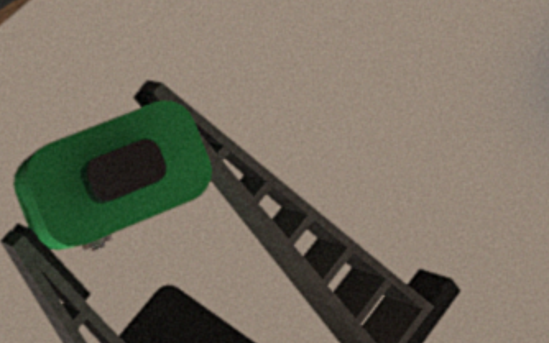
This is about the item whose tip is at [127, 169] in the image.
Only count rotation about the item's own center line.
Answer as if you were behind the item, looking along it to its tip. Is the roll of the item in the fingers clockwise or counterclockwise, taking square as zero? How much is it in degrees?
Counterclockwise, 26°

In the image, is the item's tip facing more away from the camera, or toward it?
Toward
